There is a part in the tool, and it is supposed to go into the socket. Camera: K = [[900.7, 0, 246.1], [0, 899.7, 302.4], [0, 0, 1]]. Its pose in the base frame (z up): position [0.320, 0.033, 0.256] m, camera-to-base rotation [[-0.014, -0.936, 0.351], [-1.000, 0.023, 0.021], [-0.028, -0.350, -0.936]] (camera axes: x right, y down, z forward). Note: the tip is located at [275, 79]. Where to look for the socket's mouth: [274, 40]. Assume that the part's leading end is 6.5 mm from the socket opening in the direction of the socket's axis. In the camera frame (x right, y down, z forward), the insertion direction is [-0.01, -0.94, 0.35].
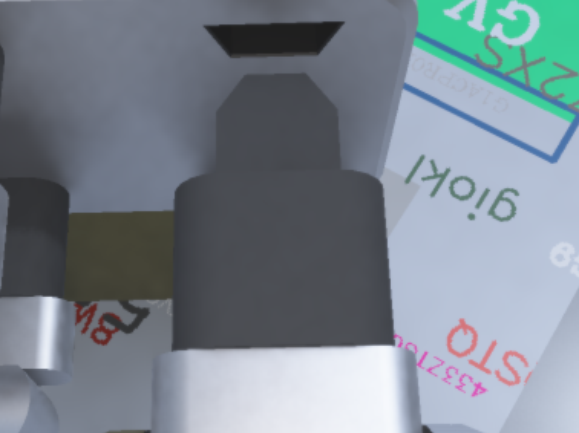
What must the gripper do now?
It's lined up and straight, so guide it straight in.

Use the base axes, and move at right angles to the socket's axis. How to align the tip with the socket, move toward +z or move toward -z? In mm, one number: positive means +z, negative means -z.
0

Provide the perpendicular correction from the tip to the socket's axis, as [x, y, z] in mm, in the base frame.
[0.0, 0.0, 0.0]

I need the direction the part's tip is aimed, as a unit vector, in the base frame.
[1.00, 0.00, 0.00]

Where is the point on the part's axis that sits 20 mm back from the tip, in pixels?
[279, 210]

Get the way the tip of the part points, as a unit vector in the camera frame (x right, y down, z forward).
[-0.01, -0.94, 0.35]

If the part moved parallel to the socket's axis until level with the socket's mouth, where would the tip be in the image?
[274, 40]
